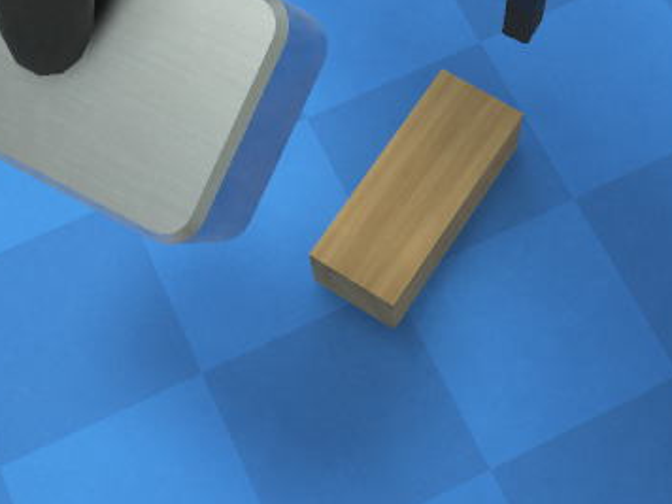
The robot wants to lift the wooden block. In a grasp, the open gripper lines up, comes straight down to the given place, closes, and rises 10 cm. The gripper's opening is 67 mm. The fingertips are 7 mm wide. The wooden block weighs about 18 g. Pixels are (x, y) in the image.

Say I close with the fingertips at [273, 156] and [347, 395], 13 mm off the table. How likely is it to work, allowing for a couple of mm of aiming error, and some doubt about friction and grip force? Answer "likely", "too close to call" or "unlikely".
unlikely
